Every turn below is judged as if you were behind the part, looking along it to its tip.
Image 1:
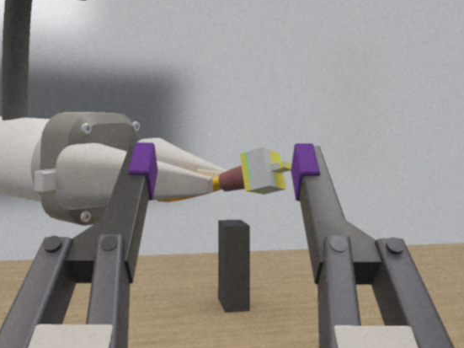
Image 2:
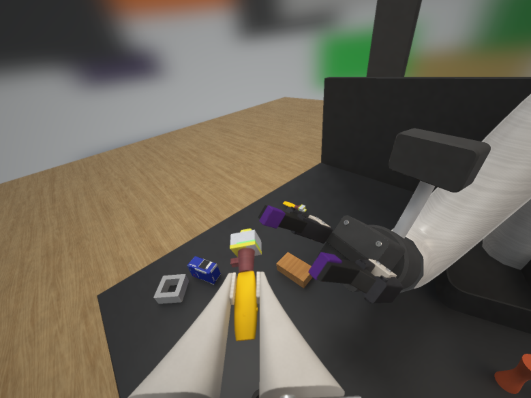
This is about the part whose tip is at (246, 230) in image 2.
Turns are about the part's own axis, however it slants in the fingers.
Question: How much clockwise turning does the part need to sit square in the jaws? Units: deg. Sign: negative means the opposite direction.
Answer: +14
